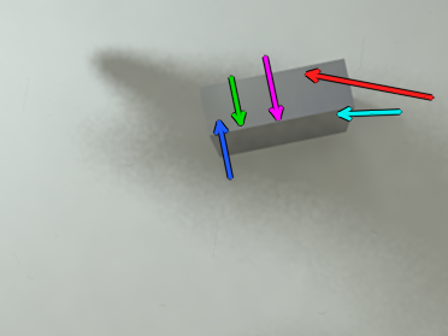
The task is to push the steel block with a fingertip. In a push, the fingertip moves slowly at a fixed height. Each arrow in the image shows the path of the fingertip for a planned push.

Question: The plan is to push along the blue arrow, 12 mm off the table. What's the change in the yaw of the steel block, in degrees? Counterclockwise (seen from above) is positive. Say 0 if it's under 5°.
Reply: -26
